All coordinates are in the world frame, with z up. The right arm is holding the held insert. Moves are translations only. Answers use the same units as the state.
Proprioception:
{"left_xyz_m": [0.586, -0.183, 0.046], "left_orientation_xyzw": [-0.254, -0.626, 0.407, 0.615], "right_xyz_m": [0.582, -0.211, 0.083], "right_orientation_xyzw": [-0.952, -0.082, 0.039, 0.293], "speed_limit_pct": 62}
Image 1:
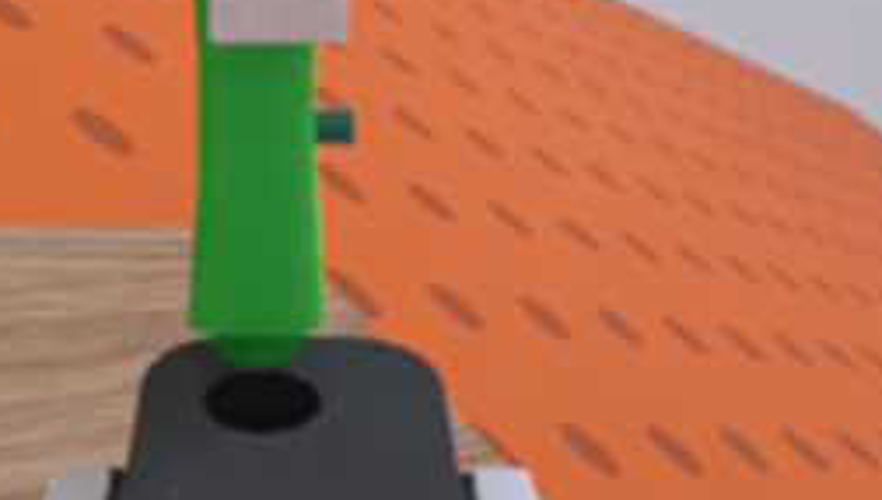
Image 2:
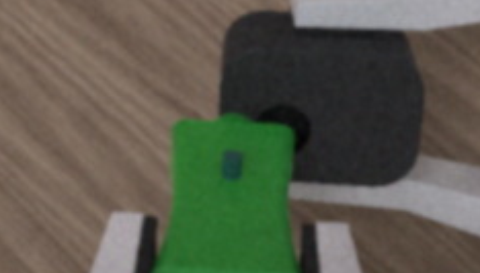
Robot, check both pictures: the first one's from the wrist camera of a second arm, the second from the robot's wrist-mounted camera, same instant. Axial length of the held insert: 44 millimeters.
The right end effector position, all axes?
[0.582, -0.211, 0.083]
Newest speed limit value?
62%
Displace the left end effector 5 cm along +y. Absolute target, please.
[0.586, -0.133, 0.046]
